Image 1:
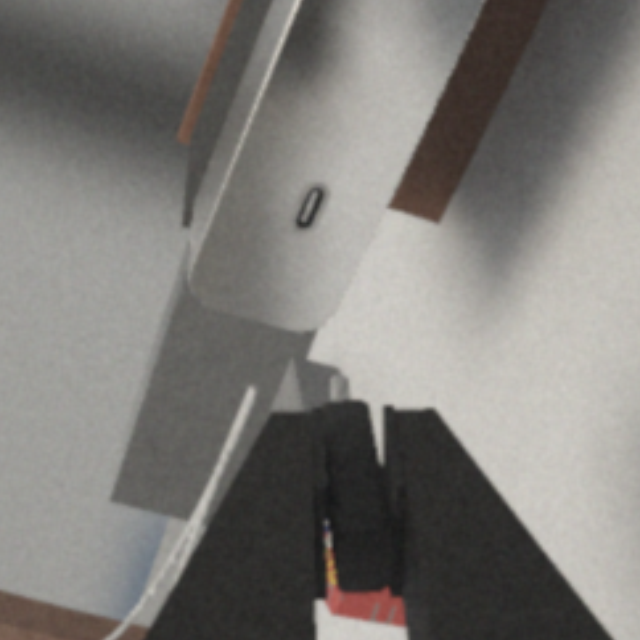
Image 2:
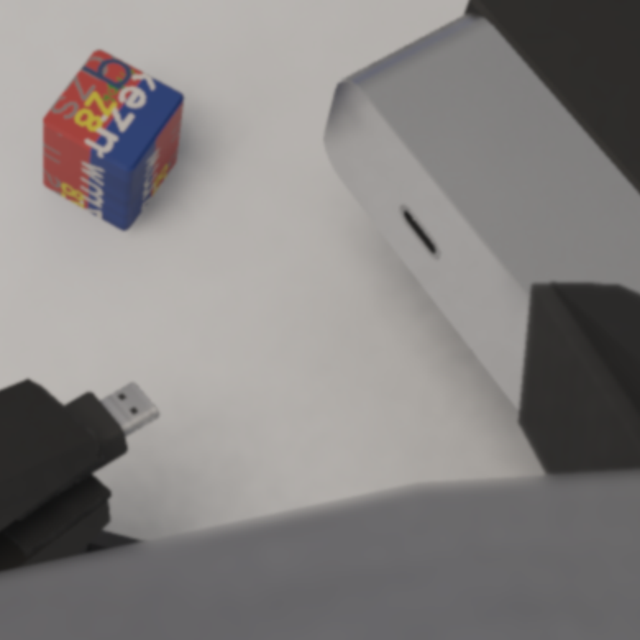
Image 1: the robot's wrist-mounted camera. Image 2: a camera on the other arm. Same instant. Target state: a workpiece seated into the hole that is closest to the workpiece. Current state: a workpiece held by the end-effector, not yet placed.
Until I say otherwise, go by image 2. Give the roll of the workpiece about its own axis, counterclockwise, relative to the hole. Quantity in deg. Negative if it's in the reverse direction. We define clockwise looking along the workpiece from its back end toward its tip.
22
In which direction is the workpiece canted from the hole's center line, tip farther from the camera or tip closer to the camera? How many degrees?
0°
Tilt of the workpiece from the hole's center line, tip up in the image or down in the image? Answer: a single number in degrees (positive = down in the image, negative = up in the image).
-1
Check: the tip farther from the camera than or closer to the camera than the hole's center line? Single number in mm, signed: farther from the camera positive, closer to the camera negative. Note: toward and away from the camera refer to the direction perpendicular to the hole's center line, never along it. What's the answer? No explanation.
-0.7
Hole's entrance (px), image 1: [310, 208]
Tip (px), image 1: [339, 397]
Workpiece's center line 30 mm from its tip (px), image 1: [363, 560]
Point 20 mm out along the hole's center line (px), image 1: [317, 268]
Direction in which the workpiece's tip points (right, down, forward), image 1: [-0.08, -0.39, 0.92]
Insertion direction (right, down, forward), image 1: [-0.07, -0.41, 0.91]
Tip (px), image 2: [146, 398]
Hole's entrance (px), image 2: [419, 231]
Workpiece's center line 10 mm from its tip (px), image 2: [93, 429]
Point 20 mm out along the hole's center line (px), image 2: [322, 287]
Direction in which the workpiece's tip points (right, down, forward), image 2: [0.85, -0.44, 0.28]
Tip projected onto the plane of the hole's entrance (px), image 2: [426, 240]
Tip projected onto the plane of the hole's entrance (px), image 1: [313, 199]
